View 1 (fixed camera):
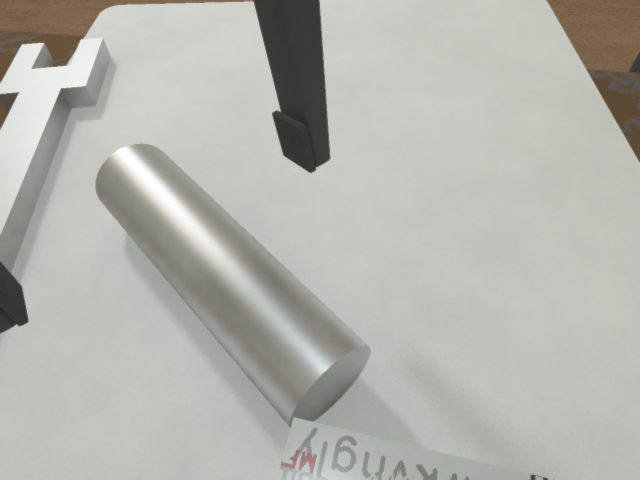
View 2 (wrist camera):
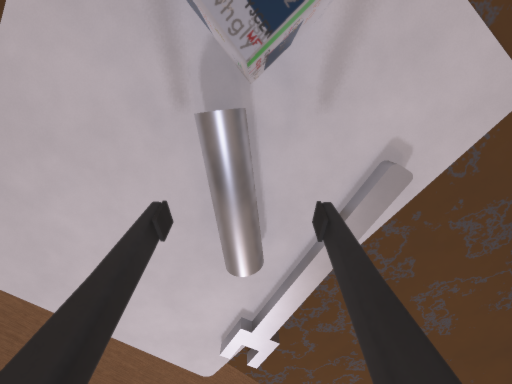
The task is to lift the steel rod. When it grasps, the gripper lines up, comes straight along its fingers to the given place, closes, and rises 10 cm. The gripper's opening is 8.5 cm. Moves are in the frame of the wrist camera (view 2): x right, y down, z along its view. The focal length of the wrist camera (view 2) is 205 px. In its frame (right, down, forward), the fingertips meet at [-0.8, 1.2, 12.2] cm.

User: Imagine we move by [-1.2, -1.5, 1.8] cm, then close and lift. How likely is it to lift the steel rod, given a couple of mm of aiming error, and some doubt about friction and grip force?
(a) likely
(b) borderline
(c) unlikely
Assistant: b

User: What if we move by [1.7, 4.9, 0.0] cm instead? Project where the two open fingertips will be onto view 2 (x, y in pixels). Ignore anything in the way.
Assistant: [199, 293] and [343, 293]

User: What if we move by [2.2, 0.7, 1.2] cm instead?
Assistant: [211, 219] and [342, 220]

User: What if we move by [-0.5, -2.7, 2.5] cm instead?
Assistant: [177, 169] and [296, 170]
